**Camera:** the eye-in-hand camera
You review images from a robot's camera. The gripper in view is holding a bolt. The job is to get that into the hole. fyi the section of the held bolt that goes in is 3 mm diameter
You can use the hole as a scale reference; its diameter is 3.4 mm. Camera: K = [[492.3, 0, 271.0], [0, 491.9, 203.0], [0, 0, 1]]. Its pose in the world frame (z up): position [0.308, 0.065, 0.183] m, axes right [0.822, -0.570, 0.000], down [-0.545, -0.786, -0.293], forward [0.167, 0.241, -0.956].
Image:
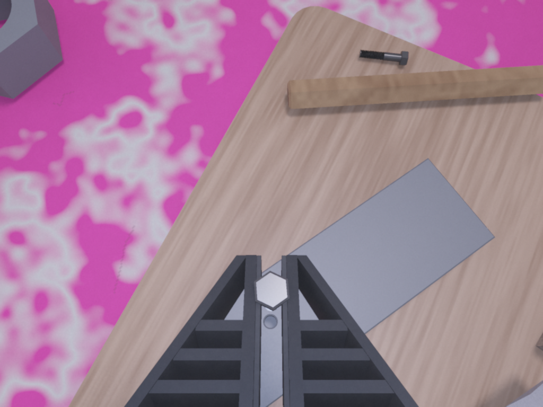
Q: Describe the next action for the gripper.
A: It's lined up and straight, so guide it straight in.

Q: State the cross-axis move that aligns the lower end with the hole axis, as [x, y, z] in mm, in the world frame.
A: [0.0, 0.5, 0.0]

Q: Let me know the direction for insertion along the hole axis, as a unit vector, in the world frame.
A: [0.00, 0.00, -1.00]

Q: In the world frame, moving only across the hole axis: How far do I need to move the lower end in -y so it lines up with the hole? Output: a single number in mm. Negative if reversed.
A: 0

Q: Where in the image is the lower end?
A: (271, 302)

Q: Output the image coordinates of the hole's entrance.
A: (270, 321)

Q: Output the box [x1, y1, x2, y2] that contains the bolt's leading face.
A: [262, 293, 280, 311]

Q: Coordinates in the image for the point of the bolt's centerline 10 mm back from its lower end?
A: (271, 295)

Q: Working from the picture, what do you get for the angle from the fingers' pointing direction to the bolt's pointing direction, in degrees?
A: 64

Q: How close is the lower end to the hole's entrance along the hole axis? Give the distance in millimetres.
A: Can't tell exactly from nearly end-on: about 50 to 65 mm. A look from the side would help.

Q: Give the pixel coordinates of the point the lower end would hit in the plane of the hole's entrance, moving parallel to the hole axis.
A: (271, 322)

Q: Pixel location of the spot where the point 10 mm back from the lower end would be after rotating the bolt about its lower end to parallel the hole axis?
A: (271, 295)
